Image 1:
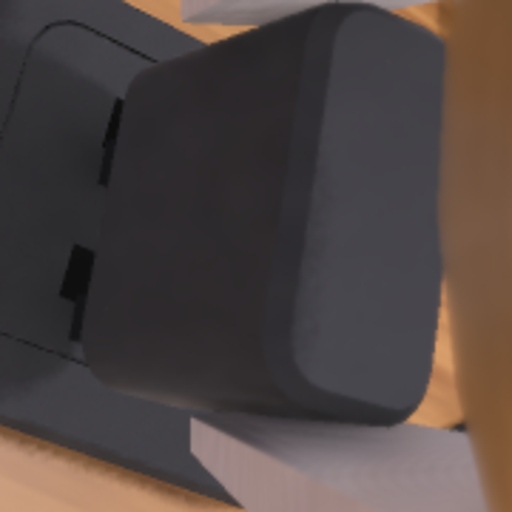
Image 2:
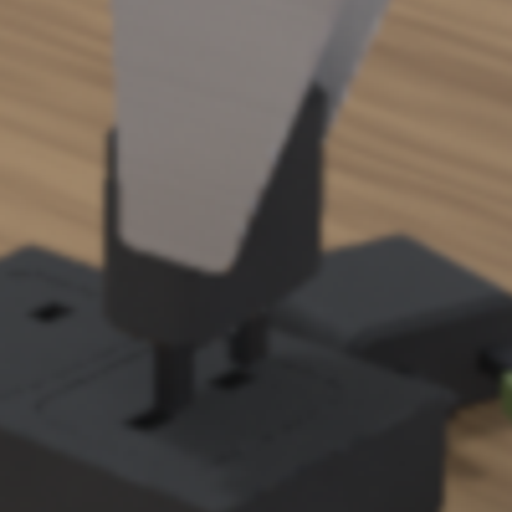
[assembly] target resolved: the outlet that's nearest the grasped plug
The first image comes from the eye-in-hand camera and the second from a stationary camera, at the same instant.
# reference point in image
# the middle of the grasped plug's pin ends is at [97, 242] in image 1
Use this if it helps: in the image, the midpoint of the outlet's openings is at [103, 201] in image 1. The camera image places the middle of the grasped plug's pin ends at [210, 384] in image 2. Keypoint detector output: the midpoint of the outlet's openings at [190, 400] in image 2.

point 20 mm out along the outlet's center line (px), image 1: [195, 191]
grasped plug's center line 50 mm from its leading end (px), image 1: [380, 206]
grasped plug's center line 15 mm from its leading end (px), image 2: [212, 302]
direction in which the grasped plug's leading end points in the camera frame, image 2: [0.02, 0.94, 0.35]
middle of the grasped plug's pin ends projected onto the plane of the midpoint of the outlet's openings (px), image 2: [210, 388]
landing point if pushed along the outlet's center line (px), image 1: [94, 243]

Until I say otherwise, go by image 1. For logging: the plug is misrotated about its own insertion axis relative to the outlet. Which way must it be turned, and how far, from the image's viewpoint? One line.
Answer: clockwise 5 degrees

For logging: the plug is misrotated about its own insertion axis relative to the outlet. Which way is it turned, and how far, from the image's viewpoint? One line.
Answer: counterclockwise 5 degrees

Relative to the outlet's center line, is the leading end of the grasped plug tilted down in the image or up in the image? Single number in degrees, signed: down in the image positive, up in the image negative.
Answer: 2

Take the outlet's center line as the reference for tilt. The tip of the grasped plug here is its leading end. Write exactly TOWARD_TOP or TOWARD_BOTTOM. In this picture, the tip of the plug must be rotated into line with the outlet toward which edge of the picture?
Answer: TOWARD_TOP

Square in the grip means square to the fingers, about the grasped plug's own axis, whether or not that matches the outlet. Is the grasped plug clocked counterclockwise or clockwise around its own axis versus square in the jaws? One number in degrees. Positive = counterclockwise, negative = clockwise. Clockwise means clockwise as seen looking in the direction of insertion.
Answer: -17

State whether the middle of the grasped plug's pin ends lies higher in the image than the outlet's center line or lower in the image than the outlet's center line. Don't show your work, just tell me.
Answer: lower

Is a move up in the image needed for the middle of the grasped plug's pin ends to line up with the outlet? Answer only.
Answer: yes

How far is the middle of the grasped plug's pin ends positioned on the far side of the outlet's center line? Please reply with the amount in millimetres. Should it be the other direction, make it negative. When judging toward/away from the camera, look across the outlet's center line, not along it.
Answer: -2

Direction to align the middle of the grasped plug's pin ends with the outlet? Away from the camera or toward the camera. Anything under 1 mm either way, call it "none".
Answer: away

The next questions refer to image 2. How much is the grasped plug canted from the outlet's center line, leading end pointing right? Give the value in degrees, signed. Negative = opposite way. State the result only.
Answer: 0
